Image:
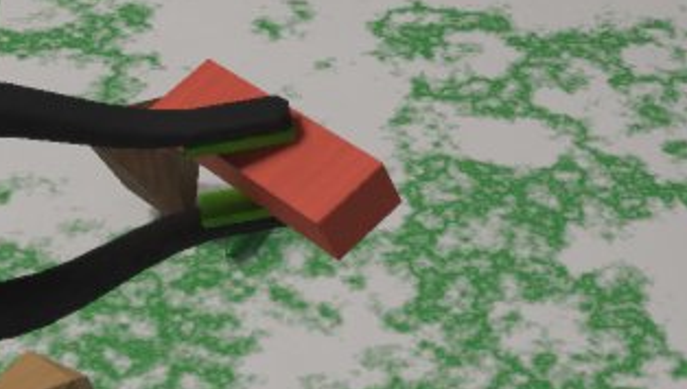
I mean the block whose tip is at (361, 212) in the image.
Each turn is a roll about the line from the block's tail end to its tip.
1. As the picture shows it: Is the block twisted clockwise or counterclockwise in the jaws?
Counterclockwise
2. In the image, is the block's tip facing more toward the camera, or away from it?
Toward
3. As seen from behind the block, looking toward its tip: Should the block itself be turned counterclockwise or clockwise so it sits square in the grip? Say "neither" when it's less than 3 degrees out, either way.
Counterclockwise
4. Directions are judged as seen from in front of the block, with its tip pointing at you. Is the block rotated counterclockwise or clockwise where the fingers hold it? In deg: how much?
Counterclockwise, 17.0 degrees
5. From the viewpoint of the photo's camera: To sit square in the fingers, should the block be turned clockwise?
Yes
